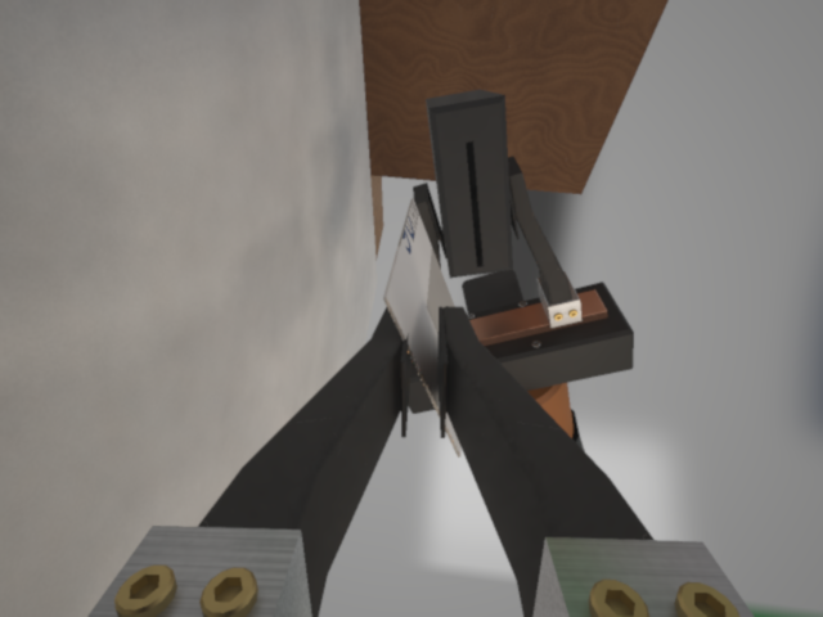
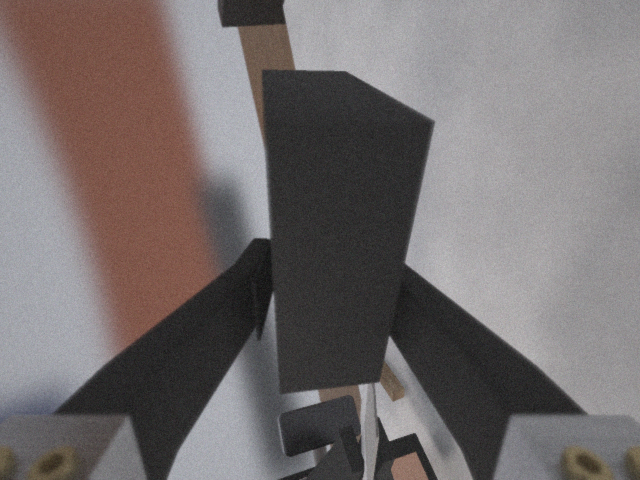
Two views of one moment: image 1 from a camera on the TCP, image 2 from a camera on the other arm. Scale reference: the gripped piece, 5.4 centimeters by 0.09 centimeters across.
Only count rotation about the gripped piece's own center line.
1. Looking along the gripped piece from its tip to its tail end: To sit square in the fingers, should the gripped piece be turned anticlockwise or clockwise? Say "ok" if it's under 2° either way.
anticlockwise
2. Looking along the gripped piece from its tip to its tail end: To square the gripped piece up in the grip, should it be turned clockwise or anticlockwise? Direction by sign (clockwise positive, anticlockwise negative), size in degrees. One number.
-21
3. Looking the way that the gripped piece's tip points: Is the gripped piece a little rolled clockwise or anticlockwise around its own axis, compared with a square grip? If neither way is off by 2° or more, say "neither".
anticlockwise
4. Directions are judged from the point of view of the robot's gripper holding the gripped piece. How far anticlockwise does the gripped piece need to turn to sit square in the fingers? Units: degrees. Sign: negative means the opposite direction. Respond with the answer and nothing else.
-21
